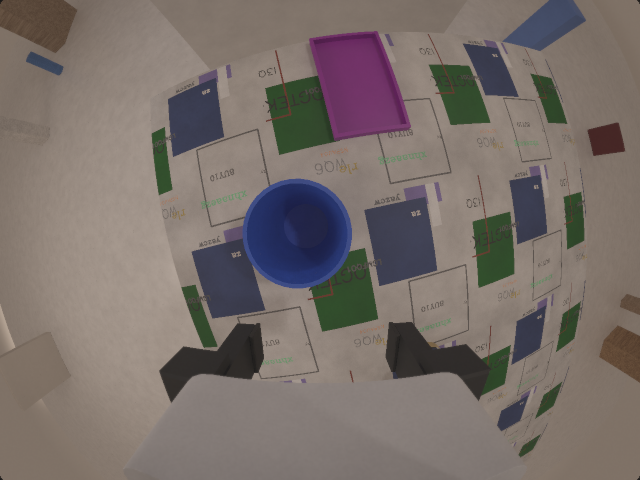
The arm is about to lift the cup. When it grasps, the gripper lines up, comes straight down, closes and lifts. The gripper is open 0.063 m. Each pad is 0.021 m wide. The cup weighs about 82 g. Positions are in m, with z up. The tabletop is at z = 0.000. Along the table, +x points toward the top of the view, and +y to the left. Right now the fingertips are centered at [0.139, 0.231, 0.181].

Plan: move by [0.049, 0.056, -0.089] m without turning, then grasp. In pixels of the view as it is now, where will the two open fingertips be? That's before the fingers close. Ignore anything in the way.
[221, 230] and [294, 229]

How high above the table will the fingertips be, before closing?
0.092 m

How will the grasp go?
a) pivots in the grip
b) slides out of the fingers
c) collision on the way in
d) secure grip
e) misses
d
